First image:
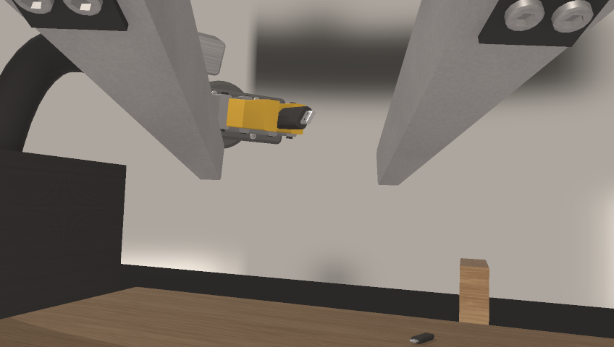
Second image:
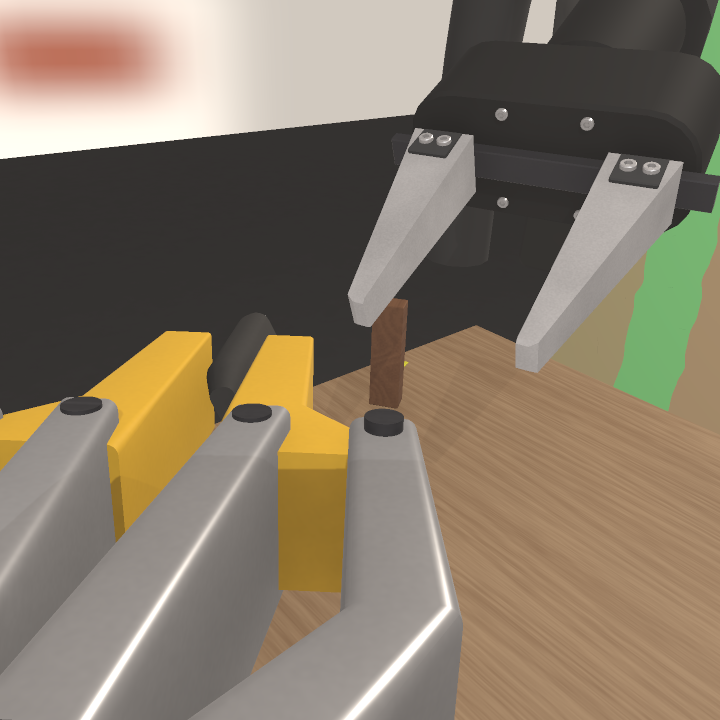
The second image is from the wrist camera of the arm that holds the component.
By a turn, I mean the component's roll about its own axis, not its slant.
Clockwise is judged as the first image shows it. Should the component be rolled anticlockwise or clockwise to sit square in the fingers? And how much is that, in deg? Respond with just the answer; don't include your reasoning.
26° anticlockwise
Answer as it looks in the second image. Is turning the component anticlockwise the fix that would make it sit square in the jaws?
no
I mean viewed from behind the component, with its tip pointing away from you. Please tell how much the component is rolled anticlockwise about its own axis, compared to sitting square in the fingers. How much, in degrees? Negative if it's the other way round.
26
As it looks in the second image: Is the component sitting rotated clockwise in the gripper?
no
